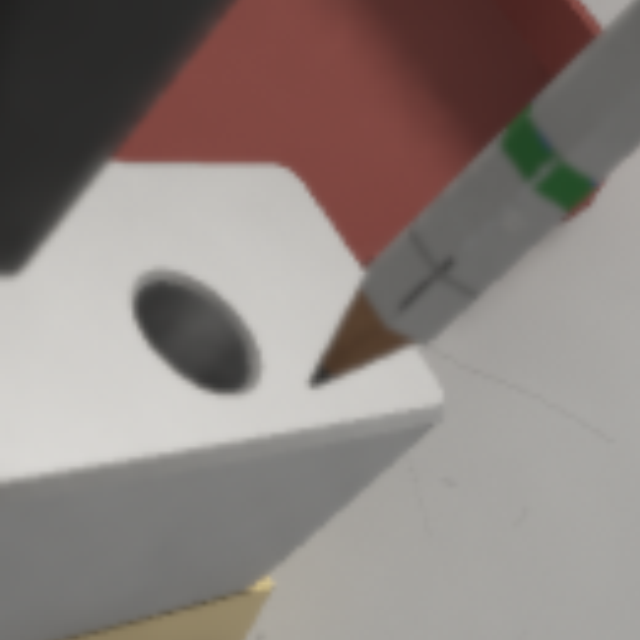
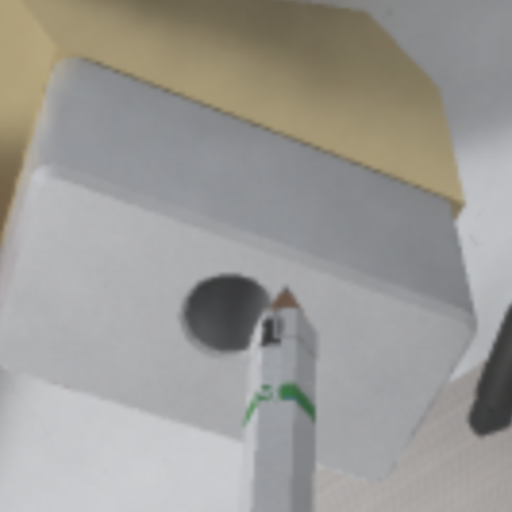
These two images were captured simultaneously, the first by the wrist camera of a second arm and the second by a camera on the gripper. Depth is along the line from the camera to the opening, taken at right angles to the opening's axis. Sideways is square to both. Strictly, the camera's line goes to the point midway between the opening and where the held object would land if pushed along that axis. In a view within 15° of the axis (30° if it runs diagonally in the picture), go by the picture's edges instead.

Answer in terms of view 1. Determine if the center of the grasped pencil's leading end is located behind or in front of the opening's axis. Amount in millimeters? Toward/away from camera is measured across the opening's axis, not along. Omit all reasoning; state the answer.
in front, 9 mm

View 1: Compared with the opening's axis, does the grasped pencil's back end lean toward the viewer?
no

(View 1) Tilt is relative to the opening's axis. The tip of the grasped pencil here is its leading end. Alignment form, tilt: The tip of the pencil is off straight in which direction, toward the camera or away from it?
The tip is off straight by 3° toward the camera.
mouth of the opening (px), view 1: (197, 331)
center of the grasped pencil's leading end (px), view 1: (311, 385)
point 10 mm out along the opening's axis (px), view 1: (254, 270)
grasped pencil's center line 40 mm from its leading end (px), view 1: (607, 102)
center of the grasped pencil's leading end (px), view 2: (286, 289)
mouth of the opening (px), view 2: (230, 317)
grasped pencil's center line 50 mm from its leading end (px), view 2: (276, 497)
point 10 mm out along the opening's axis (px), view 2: (230, 353)
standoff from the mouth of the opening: 11 mm
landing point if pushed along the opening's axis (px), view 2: (284, 251)
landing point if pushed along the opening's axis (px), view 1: (245, 449)

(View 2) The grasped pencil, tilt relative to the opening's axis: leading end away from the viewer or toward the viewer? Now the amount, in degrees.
away, 1°

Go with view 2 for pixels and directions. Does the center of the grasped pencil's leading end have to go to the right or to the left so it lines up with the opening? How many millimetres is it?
left, 9 mm

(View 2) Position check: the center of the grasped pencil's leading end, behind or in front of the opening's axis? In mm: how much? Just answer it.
in front, 12 mm

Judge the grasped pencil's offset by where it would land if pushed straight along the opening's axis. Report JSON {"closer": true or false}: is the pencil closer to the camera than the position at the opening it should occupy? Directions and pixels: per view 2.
{"closer": true}
